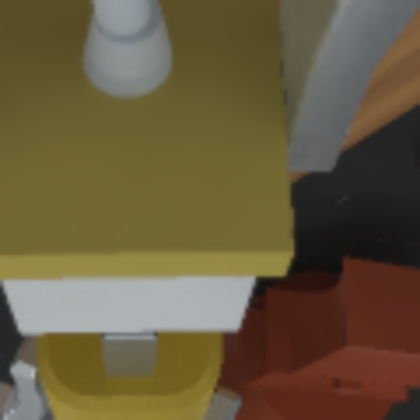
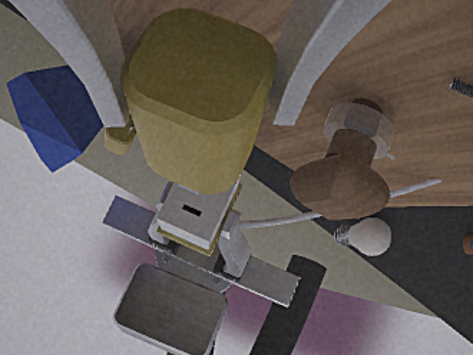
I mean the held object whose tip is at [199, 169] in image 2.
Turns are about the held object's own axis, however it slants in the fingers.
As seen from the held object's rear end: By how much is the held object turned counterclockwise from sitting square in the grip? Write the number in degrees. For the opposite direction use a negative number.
-26

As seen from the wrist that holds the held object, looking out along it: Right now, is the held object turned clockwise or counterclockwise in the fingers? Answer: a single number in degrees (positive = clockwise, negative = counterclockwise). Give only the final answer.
26
